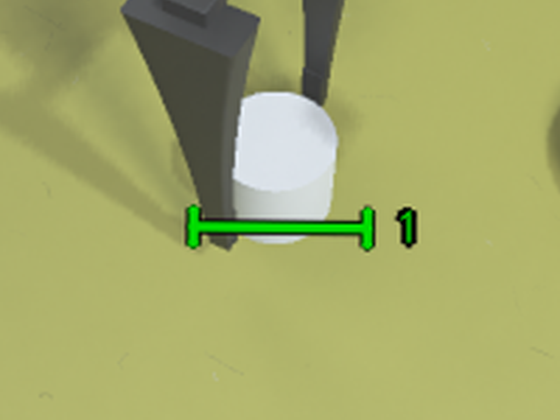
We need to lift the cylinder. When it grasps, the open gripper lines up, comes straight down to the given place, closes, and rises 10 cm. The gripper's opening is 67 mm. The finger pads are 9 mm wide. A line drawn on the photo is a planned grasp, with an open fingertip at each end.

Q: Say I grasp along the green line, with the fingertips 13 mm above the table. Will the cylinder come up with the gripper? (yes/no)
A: no
